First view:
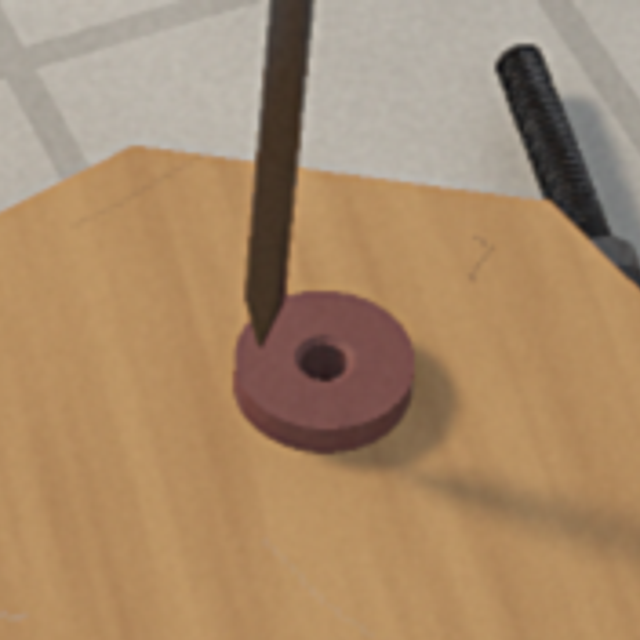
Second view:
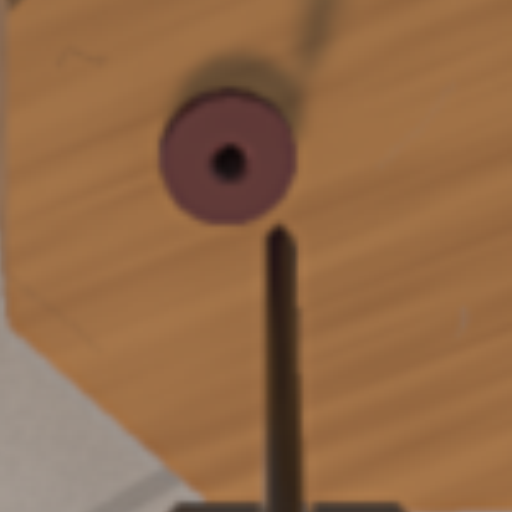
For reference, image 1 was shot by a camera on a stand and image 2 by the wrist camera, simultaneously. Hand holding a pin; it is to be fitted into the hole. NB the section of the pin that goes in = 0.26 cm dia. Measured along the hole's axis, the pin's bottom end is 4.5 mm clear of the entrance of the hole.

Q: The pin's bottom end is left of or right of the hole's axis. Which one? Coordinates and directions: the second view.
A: Right
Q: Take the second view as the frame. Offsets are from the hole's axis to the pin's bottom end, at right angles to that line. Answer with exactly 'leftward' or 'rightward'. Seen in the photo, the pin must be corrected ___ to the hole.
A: leftward
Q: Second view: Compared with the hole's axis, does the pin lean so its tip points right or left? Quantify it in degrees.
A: Right, 8°
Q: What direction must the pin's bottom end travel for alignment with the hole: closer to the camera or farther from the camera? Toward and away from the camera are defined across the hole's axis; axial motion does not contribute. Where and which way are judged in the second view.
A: Closer
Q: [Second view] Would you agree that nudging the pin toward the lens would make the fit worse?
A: No
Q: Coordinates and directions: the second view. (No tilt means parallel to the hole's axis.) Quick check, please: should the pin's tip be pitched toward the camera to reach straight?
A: Yes
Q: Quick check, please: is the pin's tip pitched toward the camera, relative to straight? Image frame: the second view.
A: No
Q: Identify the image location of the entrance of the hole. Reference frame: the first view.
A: [324, 358]
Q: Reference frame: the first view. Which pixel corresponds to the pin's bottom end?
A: [260, 345]
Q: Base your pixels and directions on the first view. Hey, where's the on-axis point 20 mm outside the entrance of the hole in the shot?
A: [344, 127]
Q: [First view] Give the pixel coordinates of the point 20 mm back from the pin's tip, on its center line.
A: [285, 73]
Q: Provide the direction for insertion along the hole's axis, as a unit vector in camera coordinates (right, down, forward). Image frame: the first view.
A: [0.02, 0.53, 0.85]
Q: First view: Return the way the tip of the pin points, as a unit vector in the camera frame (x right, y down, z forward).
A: [-0.02, 0.64, 0.77]
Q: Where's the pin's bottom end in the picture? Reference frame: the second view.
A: [278, 225]
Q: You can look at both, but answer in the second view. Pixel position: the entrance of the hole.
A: [229, 163]
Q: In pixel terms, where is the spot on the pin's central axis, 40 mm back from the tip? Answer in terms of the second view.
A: [284, 456]
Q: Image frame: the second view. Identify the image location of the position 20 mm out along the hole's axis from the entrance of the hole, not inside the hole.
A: [265, 261]
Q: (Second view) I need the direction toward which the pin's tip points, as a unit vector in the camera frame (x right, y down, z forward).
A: [0.00, -0.39, 0.92]
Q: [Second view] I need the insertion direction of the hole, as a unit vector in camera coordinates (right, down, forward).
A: [-0.14, -0.40, 0.91]
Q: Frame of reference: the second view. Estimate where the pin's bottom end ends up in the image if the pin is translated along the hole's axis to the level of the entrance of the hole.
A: [270, 204]
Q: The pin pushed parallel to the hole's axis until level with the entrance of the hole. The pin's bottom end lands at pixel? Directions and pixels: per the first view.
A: [257, 393]
